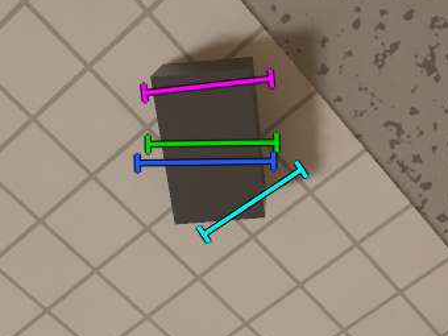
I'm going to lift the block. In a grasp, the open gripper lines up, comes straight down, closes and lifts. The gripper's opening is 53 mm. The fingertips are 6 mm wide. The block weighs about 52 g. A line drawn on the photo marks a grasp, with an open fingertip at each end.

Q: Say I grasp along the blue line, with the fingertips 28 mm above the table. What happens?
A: The fingers miss it, and close on air.
